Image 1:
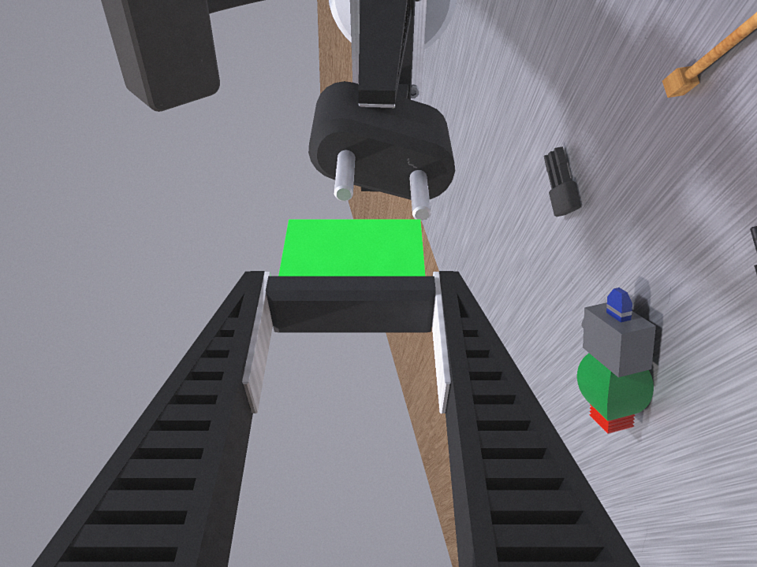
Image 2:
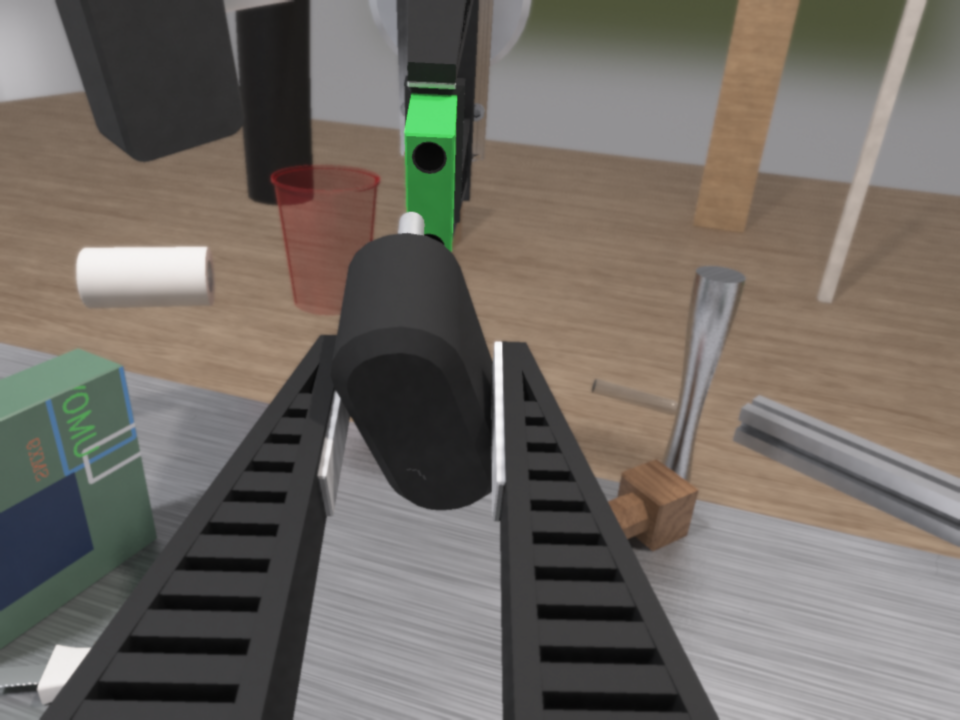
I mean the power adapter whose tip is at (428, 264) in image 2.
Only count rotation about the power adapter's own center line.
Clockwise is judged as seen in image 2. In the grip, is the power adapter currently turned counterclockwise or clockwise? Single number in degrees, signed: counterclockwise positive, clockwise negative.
+17
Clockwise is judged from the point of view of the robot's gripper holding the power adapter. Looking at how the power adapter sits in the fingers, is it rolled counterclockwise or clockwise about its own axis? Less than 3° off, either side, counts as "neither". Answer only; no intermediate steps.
Counterclockwise
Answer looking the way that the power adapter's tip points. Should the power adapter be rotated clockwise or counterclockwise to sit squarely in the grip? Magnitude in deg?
Clockwise, 17°
